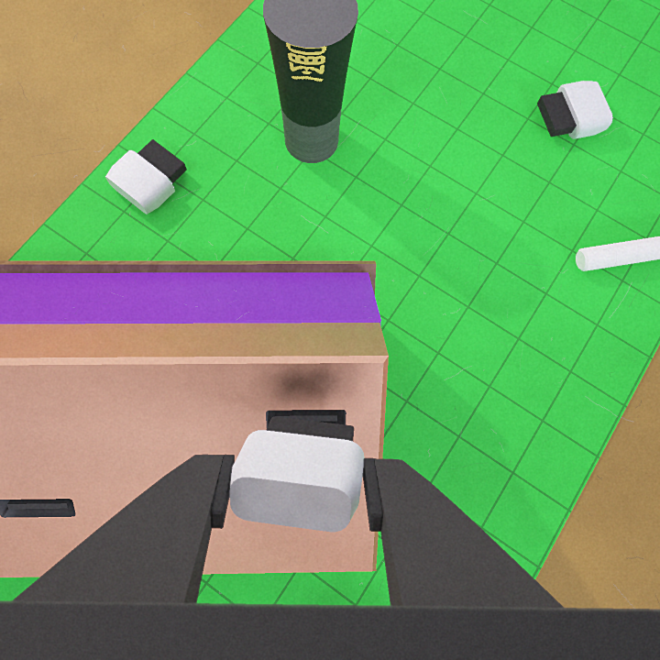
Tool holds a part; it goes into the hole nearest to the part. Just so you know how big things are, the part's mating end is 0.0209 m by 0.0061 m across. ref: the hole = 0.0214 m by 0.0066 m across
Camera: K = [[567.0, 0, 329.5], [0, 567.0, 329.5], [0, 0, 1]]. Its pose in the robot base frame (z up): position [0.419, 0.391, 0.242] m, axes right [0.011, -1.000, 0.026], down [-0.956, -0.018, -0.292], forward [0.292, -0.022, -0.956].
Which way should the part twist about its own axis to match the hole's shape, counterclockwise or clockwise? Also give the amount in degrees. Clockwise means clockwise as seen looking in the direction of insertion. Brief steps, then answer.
Across its leading end, its midline runs from [271, 426] to [353, 436]
Matched to the hole, that would run from [271, 428] to [353, 434]
So it's rolled about 2° clockwise
Final answer: counterclockwise, 2°
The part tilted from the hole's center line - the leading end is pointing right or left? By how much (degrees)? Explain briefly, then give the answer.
Leading end at [312, 431]
20 mm back along its center line: [297, 478]
If it were straight, that would be at [312, 484]
The difference has a component of 14.6 px left
At about 4.59 px/mm, that's 14.6 / 4.59 = 3.2 mm
Its tail end leans asin(3.2 / 20) = 9° that way, so its leading end points right
Final answer: right, 9°
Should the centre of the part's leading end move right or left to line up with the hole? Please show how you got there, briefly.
Leading end at [312, 431], hole at [306, 420]
Gap along the axis ≈ 9.2 mm
Pushed straight in, it lands at [312, 411]
Its miss has a component of 5.9 px right
Scale that way ≈ 3.76 px/mm
Offset = 5.9 / 3.76 = 1.6 mm
Final answer: left
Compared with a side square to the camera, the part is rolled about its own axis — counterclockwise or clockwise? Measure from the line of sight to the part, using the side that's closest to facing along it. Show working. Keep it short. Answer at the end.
Across its leading end, its midline runs from [271, 426] to [353, 436]
Square to the camera, that would run from [272, 418] to [352, 443]
So it's rolled about 12° counterclockwise
Final answer: counterclockwise
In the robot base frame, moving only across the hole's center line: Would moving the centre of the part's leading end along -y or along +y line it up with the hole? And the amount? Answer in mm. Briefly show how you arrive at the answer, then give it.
Move right ≈ -1.6 mm, along [0.01, -1.00, -0.01]
Move farther from the camera ≈ 2.9 mm, along [-0.75, 0.00, -0.67]
y: -1.6 × -1.0 + 2.9 × 0.0 = 1.6 mm
Final answer: +y, 1.6 mm
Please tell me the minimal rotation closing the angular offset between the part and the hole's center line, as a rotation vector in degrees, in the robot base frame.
[7, -4, 6]
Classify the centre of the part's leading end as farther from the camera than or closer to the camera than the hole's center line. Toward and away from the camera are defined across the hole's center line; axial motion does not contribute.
closer
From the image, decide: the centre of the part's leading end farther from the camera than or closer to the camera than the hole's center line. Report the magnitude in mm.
closer, 2.9 mm
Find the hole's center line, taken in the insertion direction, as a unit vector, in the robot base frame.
[0.67, 0.02, -0.75]
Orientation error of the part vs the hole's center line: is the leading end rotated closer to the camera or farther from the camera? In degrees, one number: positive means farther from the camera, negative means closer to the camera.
4
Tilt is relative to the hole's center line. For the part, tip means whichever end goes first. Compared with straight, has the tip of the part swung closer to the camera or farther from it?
farther
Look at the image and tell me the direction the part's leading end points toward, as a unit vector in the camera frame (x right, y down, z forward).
[0.13, -0.35, 0.93]
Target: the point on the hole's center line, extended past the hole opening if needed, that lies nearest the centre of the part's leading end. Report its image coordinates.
[305, 440]
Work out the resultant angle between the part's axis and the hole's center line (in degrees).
10°
